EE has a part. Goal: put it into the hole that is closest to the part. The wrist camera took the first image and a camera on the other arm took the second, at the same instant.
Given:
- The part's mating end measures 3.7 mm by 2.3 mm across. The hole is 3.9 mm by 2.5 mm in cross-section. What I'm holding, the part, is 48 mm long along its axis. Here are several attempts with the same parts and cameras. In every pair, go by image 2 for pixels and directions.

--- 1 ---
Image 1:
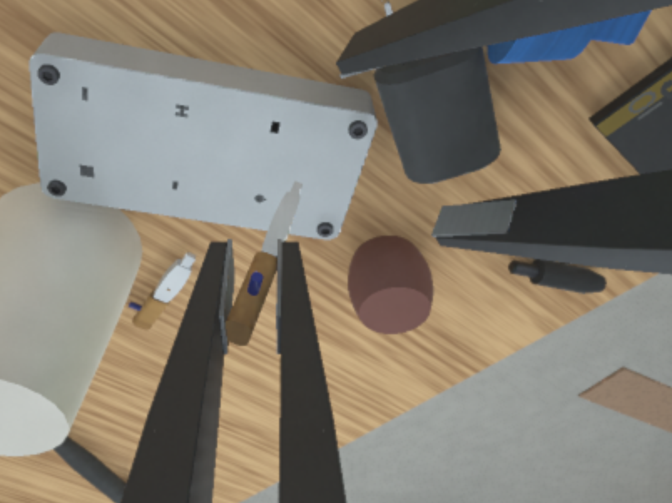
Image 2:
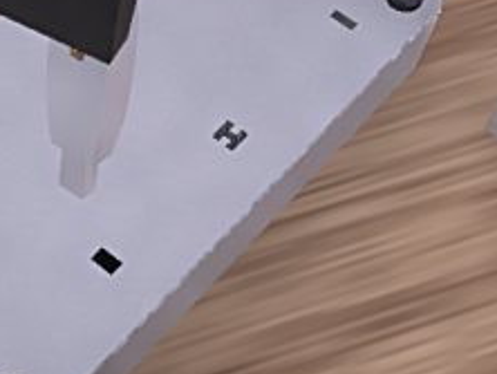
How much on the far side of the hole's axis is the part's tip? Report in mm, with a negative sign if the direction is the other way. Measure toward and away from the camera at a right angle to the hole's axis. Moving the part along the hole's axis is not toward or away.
-4.9
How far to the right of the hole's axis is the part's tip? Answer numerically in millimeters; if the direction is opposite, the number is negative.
-4.0
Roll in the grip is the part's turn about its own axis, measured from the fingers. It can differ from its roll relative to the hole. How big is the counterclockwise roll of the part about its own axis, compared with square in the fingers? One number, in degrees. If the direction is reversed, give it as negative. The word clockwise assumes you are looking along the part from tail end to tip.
-13
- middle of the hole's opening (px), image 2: (106, 261)
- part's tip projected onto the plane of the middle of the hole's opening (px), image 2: (78, 292)
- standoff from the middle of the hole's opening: 27.9 mm

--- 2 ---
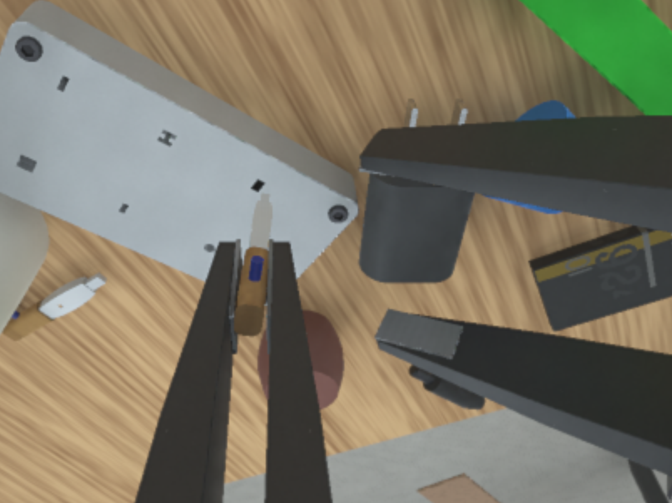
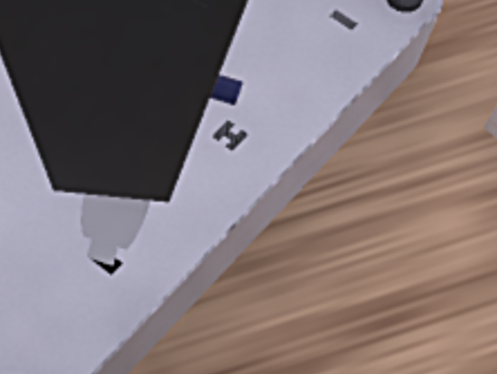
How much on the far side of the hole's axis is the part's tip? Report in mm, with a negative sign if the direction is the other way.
-1.9
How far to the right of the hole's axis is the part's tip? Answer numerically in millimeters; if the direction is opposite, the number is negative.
-0.7
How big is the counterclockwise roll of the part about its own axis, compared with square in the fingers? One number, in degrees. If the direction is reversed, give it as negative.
-9
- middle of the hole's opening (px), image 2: (106, 261)
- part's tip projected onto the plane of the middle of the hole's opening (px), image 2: (101, 273)
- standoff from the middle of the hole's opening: 5.4 mm

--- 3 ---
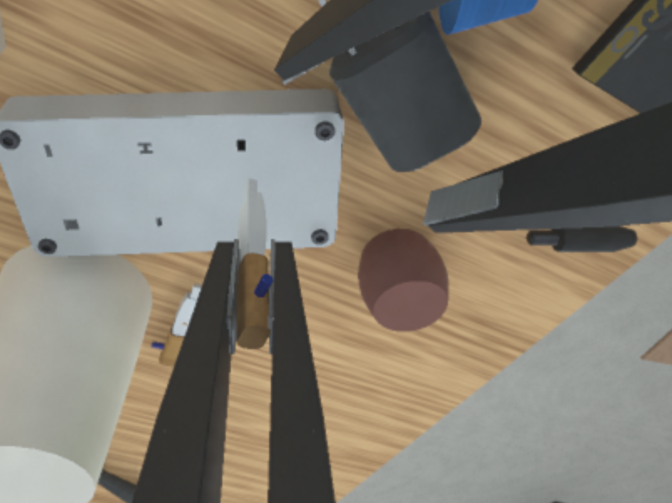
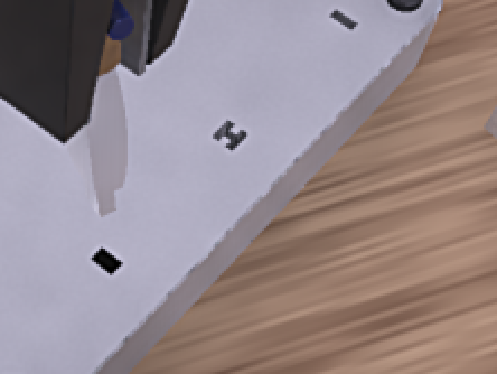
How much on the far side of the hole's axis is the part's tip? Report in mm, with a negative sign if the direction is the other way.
-2.7
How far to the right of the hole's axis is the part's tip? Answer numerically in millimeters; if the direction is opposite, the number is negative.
-1.0
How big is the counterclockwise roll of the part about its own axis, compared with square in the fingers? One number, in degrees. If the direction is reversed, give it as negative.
-21
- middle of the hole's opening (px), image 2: (106, 261)
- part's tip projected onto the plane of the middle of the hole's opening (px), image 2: (98, 278)
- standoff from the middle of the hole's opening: 20.4 mm

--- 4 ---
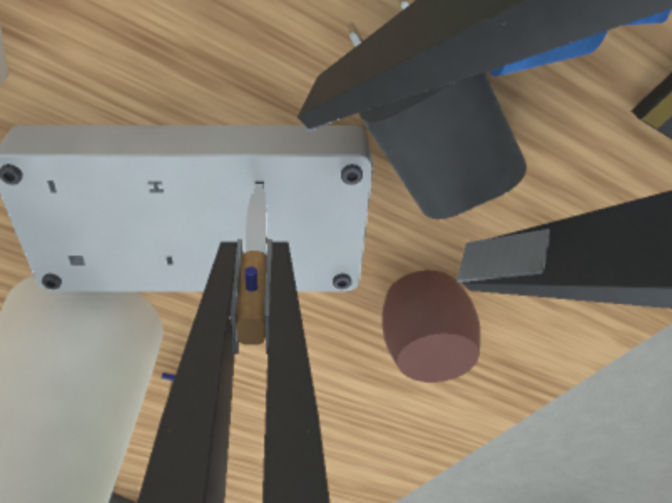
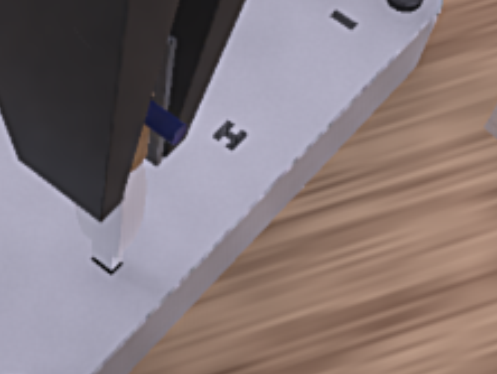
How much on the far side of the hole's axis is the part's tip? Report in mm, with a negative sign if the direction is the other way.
0.0
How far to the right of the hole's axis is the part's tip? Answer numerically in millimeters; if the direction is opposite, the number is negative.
0.0
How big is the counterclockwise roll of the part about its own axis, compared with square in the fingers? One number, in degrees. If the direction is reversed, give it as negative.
0
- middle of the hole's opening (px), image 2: (106, 261)
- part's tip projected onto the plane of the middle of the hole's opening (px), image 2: (106, 261)
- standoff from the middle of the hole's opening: 0.9 mm
